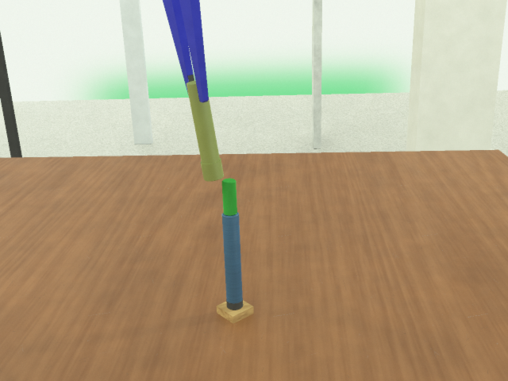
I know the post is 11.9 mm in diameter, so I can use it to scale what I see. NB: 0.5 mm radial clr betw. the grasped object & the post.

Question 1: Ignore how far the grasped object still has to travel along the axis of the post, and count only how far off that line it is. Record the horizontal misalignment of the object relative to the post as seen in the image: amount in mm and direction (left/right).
12 mm left

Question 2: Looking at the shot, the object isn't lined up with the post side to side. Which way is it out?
Left

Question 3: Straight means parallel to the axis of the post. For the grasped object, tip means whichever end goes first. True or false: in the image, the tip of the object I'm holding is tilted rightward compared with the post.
True

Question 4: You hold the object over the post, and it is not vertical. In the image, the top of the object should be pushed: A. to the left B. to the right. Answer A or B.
B
